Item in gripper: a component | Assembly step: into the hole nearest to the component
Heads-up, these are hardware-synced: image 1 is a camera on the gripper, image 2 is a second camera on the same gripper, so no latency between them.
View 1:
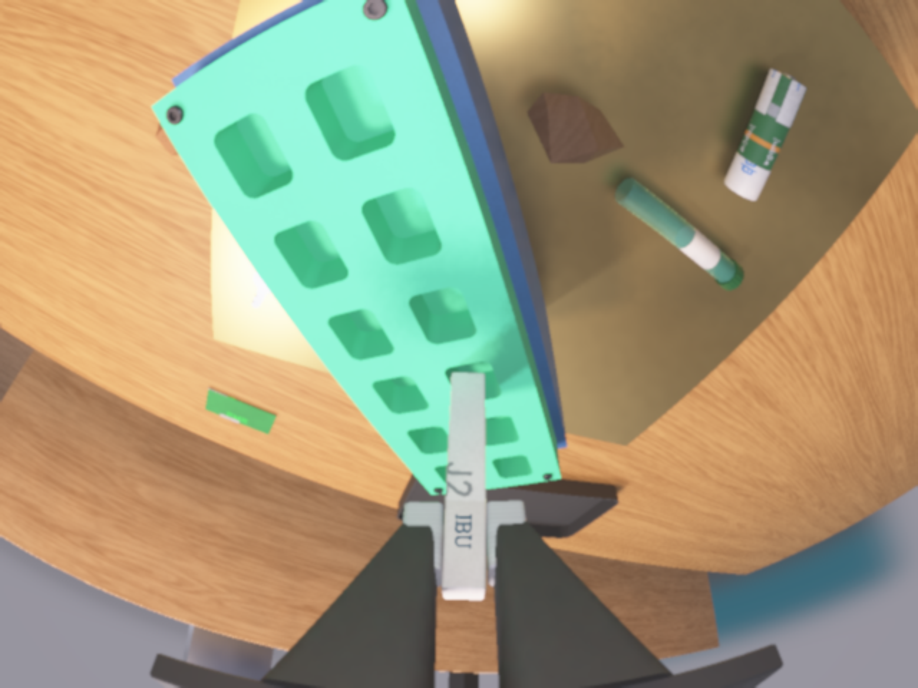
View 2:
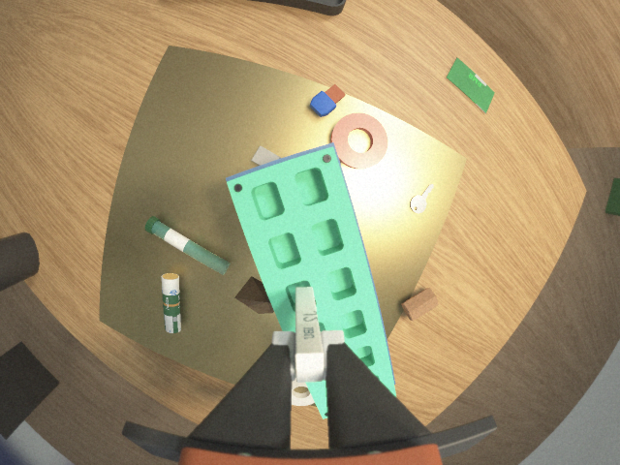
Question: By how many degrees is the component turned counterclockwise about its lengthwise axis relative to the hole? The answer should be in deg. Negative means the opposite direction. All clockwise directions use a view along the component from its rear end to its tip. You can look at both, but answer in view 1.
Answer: -16.9

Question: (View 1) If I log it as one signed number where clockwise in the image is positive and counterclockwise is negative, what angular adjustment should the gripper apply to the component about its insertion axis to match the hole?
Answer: -16.9°

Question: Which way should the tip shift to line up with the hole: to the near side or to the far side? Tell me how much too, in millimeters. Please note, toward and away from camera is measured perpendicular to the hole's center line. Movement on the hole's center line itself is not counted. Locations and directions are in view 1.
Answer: far side, 0.1 mm

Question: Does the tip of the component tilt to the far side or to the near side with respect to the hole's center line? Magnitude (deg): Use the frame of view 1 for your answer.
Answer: 0.0°
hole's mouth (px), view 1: [473, 383]
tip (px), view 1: [468, 387]
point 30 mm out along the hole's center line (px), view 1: [473, 465]
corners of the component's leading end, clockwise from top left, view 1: [451, 372], [484, 372], [483, 400], [452, 400]
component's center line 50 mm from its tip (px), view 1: [465, 536]
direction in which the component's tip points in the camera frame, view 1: [0.03, -0.72, 0.69]
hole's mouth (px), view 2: [301, 296]
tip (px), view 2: [304, 298]
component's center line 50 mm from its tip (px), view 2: [307, 345]
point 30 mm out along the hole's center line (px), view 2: [302, 321]
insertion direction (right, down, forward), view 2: [-0.03, -0.19, 0.98]
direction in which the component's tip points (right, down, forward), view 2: [-0.03, -0.19, 0.98]
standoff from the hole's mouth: 1.6 mm
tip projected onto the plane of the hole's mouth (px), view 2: [304, 297]
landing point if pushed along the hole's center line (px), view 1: [468, 383]
